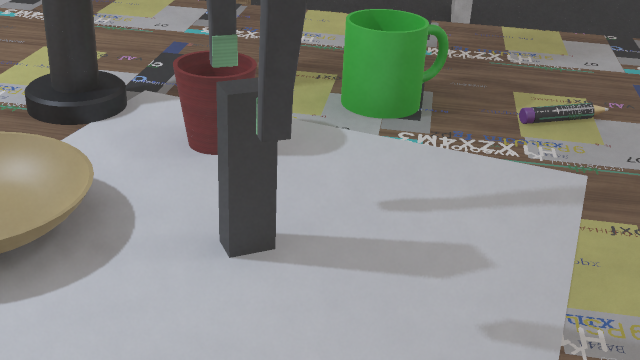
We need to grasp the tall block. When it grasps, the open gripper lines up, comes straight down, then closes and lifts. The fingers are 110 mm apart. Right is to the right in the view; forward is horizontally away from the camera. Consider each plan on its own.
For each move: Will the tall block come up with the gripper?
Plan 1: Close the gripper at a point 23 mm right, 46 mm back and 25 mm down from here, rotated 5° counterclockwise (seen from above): No
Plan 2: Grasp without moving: Yes
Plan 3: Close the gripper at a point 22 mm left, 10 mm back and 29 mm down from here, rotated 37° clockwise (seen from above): No
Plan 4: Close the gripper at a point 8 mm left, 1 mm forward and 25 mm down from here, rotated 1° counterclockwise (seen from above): Yes
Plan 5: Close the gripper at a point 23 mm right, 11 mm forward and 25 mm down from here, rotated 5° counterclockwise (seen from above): No
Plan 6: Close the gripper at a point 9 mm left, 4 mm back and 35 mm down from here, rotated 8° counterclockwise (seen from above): Yes
